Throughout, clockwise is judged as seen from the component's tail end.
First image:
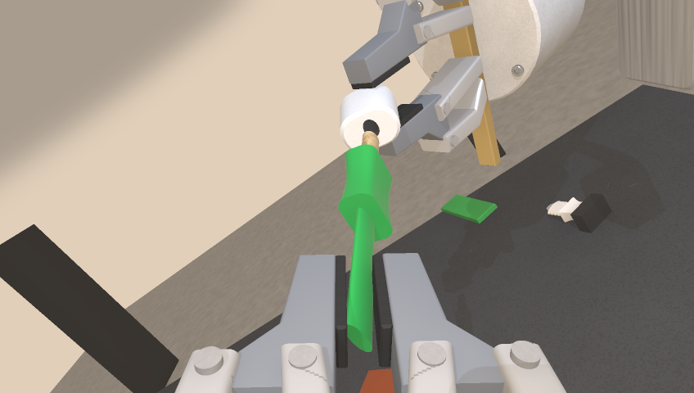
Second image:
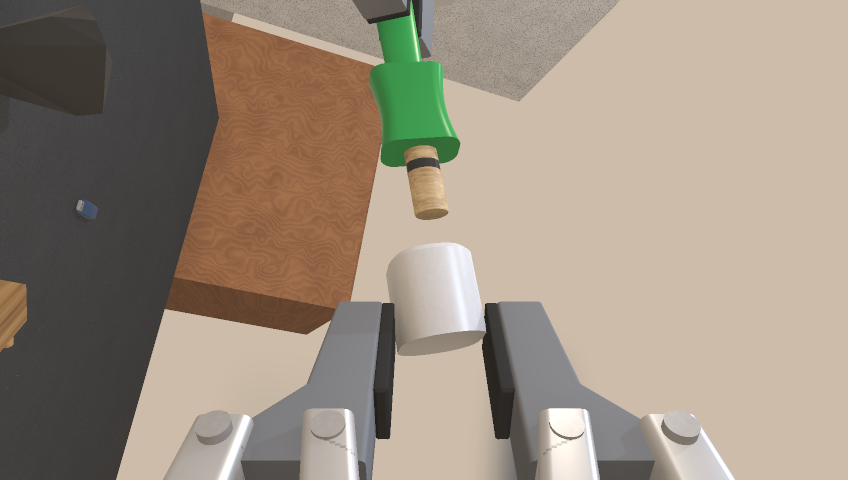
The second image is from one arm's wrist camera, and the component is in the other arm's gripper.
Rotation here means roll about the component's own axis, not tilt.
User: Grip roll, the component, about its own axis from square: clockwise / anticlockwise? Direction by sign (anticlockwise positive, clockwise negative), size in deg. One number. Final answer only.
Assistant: 26
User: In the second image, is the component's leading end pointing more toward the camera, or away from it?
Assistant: Toward
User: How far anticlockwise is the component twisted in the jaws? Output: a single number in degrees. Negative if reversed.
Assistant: 26
